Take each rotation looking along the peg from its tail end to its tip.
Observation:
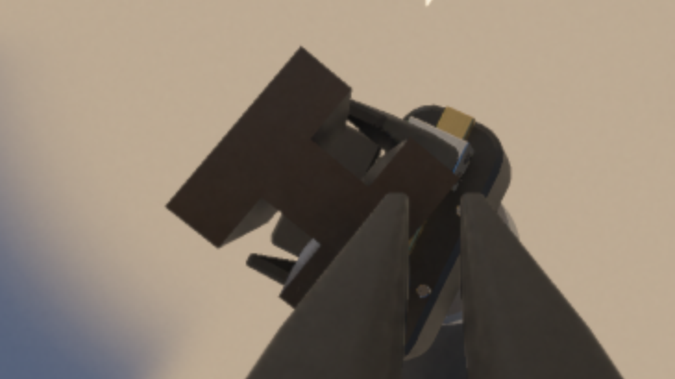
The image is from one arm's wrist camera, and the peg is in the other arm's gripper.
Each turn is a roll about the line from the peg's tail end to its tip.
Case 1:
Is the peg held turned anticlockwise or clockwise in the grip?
Anticlockwise
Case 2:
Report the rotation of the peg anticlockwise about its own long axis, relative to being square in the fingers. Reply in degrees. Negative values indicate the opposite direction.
13
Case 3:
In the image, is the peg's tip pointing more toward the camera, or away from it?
Toward
